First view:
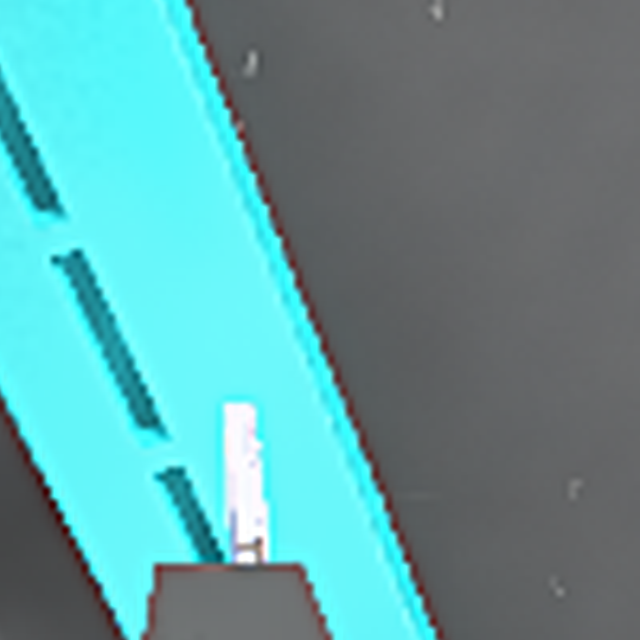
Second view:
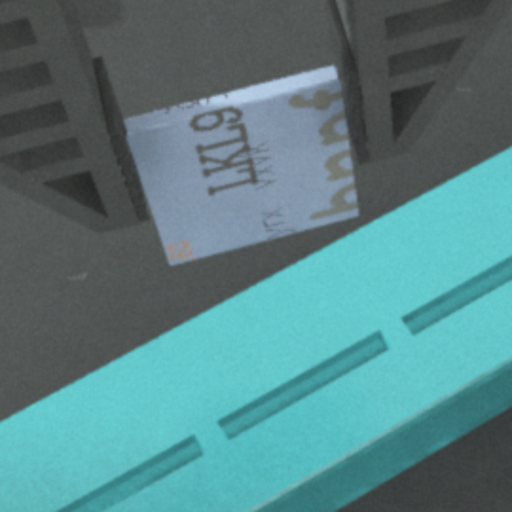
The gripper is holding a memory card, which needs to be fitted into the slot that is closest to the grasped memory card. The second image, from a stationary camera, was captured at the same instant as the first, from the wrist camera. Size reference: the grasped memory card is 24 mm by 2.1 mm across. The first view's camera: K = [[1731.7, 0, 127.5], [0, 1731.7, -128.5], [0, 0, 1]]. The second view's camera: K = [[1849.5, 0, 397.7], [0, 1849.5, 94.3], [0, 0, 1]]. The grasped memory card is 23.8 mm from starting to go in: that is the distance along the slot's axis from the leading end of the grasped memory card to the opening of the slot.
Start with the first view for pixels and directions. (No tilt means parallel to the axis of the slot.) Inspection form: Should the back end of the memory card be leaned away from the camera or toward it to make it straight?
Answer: The back end should be leaned 5° away from the camera.

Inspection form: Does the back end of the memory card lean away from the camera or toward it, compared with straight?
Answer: The back end leans 5° toward the camera.
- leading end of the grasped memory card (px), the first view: (241, 523)

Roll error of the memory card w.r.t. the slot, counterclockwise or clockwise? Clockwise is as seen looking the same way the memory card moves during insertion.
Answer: clockwise

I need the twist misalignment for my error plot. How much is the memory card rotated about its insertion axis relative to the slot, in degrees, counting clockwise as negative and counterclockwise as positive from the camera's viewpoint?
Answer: -18°
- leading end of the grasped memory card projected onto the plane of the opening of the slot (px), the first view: (213, 324)
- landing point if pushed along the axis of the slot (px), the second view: (269, 326)
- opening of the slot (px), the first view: (112, 352)
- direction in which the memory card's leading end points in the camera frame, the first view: [0.00, -0.37, 0.93]

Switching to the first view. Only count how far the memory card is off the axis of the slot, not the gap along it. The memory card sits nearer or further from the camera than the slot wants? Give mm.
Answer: Nearer, 2.1 mm.

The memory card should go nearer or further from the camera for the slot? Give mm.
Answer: Further, 2.1 mm.
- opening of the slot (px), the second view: (305, 383)

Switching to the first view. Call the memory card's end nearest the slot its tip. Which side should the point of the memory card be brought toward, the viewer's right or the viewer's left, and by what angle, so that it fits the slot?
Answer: The viewer's left, 3°

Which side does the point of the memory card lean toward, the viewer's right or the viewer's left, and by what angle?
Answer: The viewer's right, 3°
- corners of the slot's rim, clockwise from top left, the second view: (216, 421), (379, 329), (392, 347), (228, 440)
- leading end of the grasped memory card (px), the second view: (263, 234)

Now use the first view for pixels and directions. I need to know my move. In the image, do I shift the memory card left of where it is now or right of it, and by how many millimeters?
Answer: Left of it, 9.6 mm

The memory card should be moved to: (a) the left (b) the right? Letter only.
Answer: a
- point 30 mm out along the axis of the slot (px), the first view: (129, 618)
